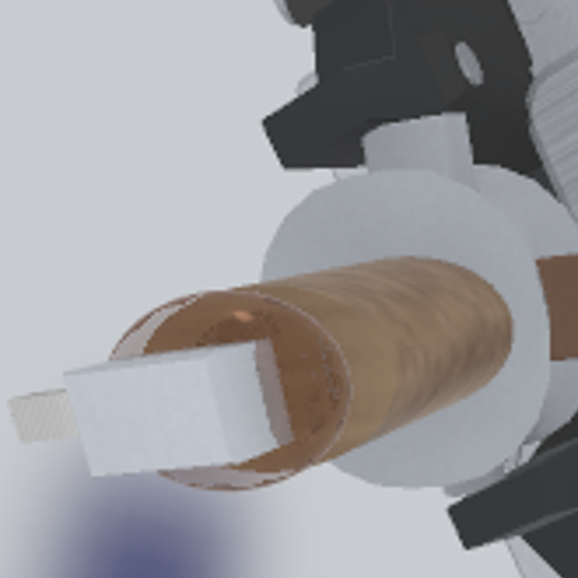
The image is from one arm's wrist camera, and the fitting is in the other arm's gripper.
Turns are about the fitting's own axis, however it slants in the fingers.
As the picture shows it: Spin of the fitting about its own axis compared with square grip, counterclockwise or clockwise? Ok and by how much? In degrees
17.3 degrees clockwise
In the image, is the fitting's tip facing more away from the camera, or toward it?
toward
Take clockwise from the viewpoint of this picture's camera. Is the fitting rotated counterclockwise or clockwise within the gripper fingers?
clockwise
